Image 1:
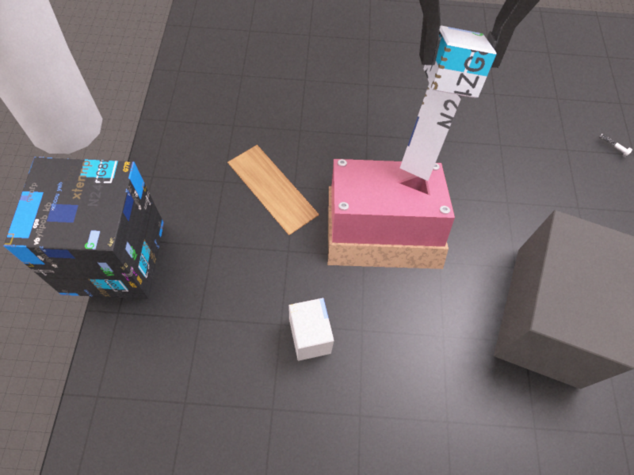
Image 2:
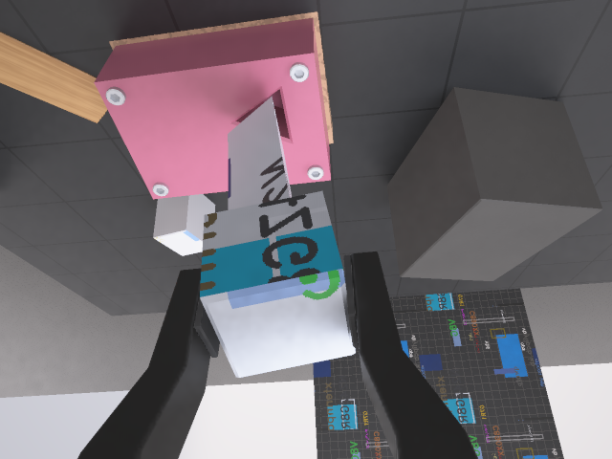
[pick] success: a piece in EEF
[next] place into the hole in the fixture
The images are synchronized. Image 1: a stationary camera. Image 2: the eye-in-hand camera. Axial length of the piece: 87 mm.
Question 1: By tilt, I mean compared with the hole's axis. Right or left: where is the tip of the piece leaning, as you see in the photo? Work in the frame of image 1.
left
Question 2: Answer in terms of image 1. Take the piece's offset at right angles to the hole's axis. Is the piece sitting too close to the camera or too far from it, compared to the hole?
Too far
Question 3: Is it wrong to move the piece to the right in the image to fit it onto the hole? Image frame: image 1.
No
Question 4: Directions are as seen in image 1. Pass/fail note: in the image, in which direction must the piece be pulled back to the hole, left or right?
Right
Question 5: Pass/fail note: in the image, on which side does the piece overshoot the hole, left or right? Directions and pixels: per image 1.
Left
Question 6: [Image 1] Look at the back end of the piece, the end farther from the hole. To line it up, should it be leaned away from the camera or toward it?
Toward it
